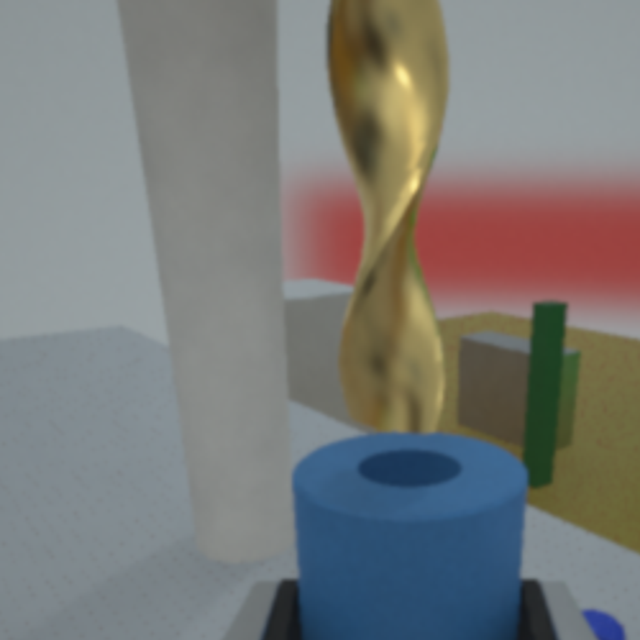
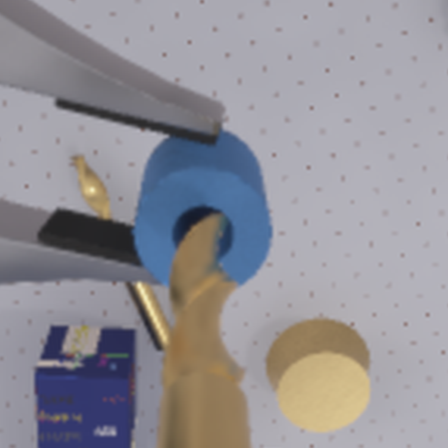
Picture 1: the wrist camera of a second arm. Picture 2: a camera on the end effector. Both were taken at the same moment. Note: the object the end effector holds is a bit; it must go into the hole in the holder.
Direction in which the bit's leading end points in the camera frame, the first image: [0.00, 0.92, 0.39]
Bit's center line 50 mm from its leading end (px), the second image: [203, 386]
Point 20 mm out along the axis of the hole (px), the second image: [203, 281]
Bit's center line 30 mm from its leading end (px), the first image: [388, 94]
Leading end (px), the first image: [391, 422]
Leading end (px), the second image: [203, 236]
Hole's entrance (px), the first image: [409, 467]
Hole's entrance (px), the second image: [203, 235]
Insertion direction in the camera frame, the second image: [-0.04, -0.49, 0.87]
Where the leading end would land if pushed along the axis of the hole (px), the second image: [203, 225]
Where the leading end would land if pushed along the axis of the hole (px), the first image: [392, 468]

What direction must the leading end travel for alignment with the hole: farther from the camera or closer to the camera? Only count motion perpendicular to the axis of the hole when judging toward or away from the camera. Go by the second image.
Farther

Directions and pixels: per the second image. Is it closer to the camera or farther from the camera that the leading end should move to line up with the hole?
Farther

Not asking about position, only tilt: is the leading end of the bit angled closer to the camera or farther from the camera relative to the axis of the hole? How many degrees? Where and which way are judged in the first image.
0.0°

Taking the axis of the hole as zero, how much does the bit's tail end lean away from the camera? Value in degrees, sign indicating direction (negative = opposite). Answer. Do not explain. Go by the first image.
0.0
